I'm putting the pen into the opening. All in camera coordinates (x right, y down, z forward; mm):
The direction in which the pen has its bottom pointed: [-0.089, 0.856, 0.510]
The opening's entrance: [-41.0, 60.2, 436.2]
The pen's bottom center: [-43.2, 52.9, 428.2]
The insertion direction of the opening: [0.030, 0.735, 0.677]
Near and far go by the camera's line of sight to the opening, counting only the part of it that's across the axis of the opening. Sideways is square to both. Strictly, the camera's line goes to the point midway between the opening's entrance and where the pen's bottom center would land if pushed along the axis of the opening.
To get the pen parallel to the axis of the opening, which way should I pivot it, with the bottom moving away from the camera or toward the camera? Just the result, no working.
Away

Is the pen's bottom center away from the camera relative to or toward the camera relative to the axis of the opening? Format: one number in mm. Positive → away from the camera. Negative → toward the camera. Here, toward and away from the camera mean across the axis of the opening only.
-1

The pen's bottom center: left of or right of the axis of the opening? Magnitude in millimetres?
Left, 2 mm

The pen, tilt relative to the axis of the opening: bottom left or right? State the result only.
Left
